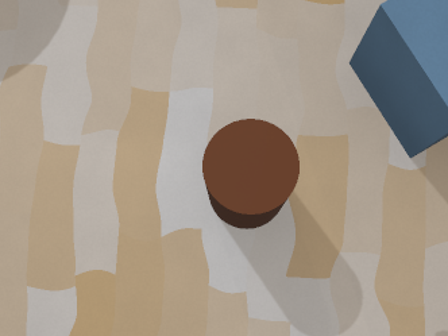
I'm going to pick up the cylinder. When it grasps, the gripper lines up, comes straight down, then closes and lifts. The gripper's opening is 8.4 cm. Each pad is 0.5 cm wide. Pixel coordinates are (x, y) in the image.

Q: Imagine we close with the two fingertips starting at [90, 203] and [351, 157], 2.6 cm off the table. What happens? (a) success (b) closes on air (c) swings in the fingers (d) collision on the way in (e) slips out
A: a
